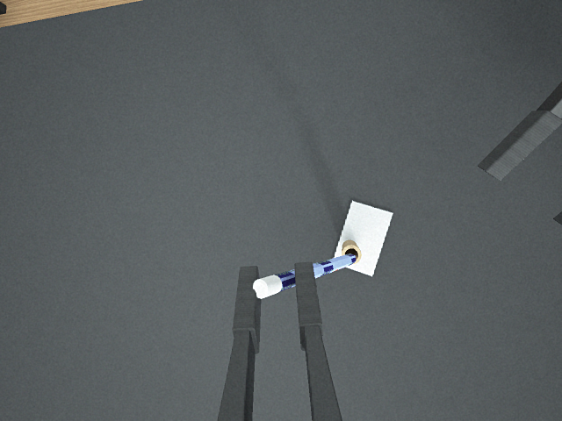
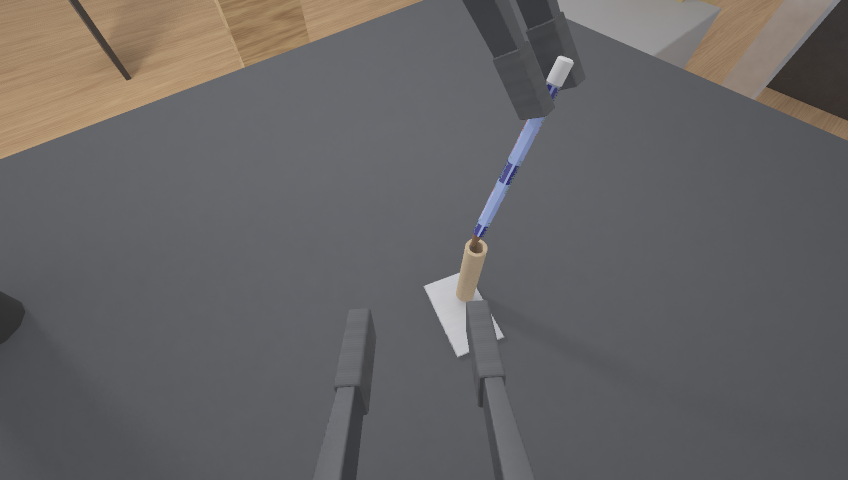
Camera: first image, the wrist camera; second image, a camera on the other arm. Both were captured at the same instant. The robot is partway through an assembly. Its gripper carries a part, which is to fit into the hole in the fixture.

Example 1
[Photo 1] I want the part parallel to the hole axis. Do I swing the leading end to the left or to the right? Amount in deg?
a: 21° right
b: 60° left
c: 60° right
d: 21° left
d
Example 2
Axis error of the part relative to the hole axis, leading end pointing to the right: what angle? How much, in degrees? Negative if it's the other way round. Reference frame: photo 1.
21
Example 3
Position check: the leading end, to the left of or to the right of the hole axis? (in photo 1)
right
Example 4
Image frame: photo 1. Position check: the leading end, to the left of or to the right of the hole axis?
right
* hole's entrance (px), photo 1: (351, 254)
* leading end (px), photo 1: (357, 256)
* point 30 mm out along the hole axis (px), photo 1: (352, 258)
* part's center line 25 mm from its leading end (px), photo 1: (347, 260)
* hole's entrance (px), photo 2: (476, 247)
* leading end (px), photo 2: (470, 249)
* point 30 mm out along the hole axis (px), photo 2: (482, 223)
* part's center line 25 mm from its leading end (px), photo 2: (482, 224)
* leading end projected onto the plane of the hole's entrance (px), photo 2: (470, 249)
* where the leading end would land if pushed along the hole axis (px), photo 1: (357, 256)
